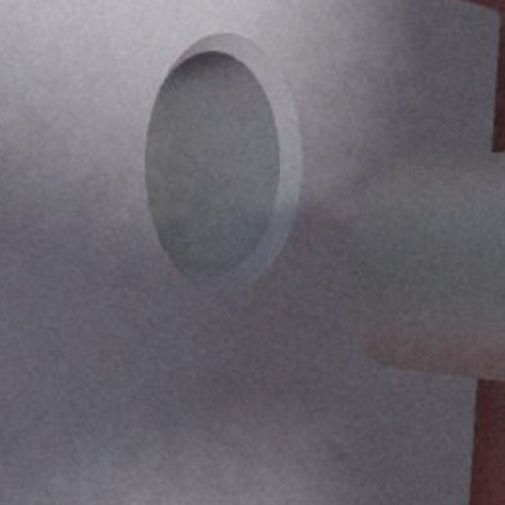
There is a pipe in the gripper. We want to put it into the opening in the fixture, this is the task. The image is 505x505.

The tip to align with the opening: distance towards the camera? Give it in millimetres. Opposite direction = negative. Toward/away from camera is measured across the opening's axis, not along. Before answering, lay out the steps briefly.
Tip at (405, 262), opening at (228, 164)
Gap along the axis ≈ 11.9 mm
Pushed straight in, it lands at (234, 258)
Its miss has a component of 8.4 px further from the camera
Scale that way ≈ 8.98 px/mm
Offset = 8.4 / 8.98 = 0.9 mm
So: 0.9
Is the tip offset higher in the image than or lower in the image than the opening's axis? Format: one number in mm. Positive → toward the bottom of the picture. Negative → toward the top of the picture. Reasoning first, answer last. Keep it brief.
Tip at (405, 262), opening at (228, 164)
Gap along the axis ≈ 11.9 mm
Pushed straight in, it lands at (234, 258)
Its miss has a component of 94.2 px toward the bottom of the picture
Scale that way ≈ 14.86 px/mm
Offset = 94.2 / 14.86 = 6.3 mm
So: 6.3
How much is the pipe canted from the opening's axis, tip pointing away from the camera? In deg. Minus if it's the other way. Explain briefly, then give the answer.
If it were straight, the pipe would be seen about 62° from end-on
It's seen about 62° from end-on
Its back end leans 62 - 62 = 0°
So: 0
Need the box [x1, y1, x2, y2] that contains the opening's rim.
[155, 49, 293, 276]
